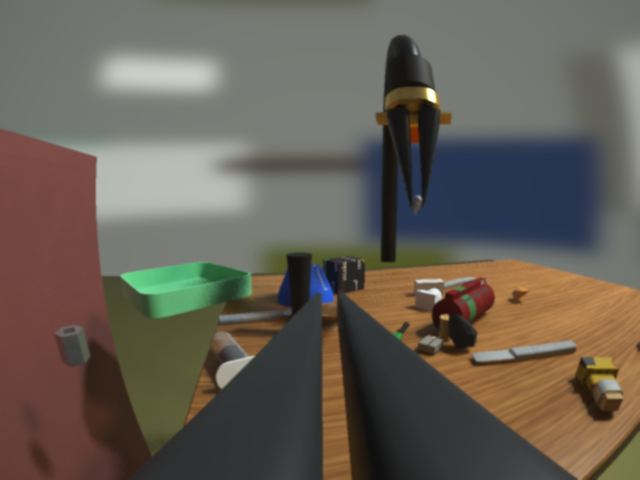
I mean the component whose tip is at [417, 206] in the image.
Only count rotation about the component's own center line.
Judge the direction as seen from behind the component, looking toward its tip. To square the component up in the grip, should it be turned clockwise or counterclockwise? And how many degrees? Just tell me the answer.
clockwise, 16.3°
